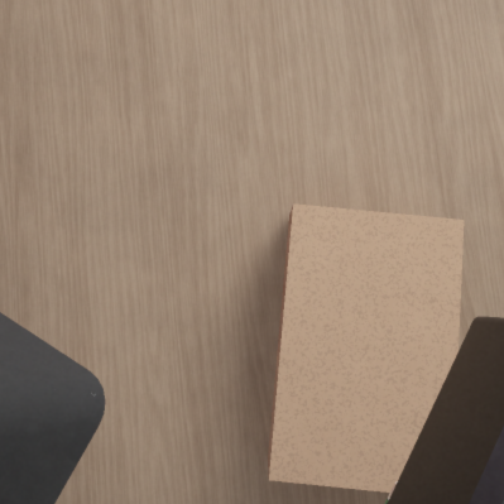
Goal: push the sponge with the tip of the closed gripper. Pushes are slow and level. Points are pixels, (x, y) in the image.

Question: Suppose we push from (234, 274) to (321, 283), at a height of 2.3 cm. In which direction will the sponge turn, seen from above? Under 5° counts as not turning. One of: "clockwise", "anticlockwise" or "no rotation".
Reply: clockwise

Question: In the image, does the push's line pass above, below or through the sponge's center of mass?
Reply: Above it

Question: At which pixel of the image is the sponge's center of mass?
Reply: (363, 343)
